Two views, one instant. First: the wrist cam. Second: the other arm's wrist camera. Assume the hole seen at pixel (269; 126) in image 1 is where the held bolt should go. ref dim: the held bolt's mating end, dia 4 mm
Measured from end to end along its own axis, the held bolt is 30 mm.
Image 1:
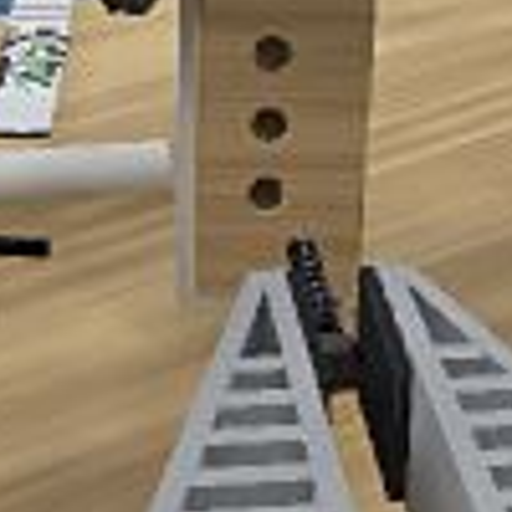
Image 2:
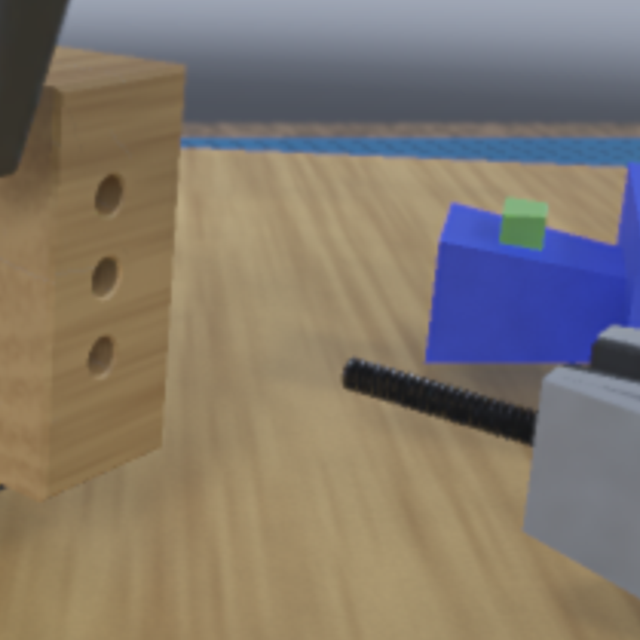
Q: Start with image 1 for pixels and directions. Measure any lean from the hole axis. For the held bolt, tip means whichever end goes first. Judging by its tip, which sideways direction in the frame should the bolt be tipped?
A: Right
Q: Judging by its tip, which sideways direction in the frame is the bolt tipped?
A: Left
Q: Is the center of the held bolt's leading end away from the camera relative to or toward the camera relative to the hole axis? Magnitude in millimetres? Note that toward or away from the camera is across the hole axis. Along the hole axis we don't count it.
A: Away, 4 mm
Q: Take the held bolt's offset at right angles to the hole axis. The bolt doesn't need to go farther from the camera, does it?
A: No, it doesn't.
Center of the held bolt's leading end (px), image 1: (301, 249)
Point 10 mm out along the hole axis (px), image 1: (273, 153)
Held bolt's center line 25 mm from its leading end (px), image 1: (330, 349)
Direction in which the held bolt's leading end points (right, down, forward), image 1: [-0.06, -0.43, 0.90]
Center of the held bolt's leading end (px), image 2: (349, 372)
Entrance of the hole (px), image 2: (106, 278)
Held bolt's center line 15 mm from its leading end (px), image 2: (485, 414)
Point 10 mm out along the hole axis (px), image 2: (169, 297)
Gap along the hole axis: 33 mm
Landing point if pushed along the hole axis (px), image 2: (117, 297)
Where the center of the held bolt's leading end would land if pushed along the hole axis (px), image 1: (285, 146)
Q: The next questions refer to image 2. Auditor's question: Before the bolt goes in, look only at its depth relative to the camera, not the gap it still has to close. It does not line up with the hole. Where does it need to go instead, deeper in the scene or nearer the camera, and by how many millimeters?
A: Nearer the camera, 3 mm
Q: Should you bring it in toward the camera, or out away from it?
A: In toward the camera
